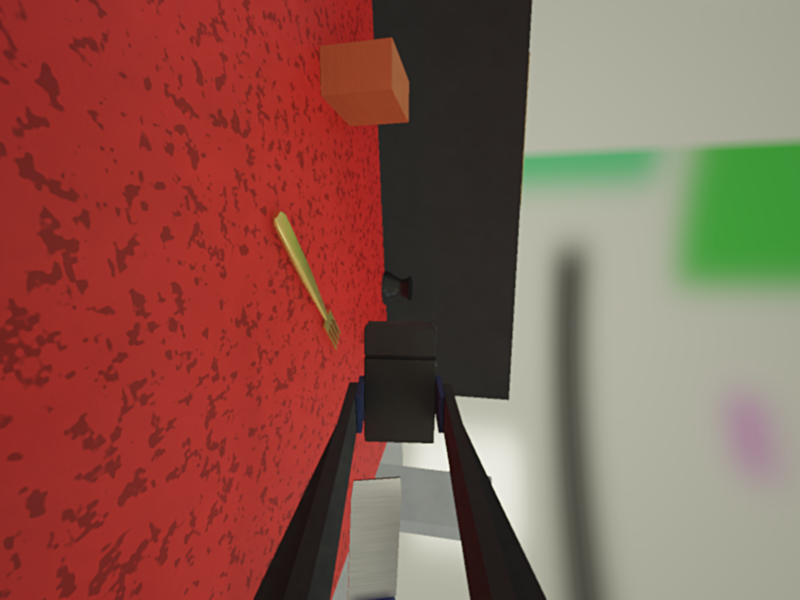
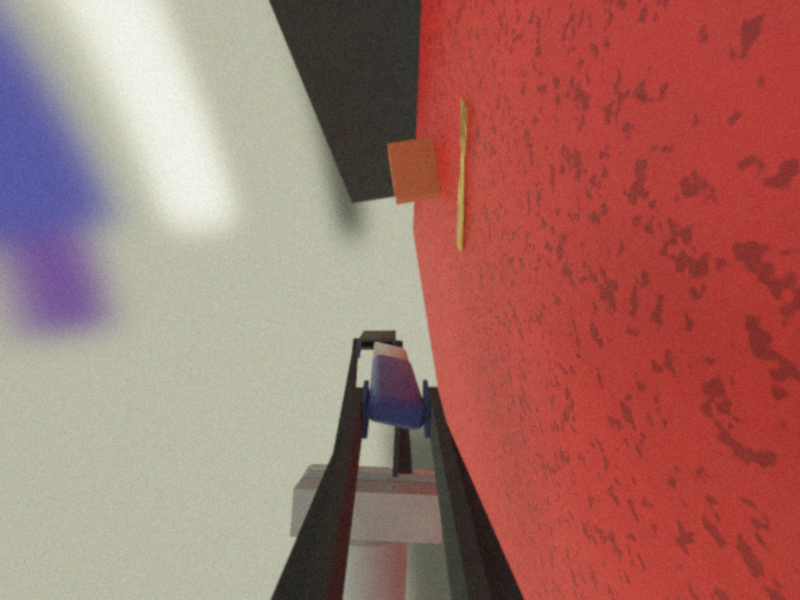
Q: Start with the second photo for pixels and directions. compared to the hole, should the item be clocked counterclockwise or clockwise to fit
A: counterclockwise
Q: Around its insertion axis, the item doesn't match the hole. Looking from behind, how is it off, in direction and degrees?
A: Clockwise by 14°
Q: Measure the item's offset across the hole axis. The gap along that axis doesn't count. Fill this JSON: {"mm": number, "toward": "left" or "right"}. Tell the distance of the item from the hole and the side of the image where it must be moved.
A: {"mm": 10, "toward": "left"}
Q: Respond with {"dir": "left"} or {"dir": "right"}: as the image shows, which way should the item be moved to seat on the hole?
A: {"dir": "left"}
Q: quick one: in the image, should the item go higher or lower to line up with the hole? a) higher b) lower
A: b
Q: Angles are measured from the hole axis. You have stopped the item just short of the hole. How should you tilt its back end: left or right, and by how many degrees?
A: Left, 2°
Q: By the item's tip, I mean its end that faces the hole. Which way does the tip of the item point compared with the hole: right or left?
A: Left
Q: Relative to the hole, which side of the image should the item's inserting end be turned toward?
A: Right
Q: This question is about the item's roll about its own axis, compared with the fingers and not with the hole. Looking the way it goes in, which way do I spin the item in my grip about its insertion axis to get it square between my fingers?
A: Counterclockwise
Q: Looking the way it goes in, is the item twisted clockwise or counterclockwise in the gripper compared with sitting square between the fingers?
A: It's twisted clockwise in the gripper.
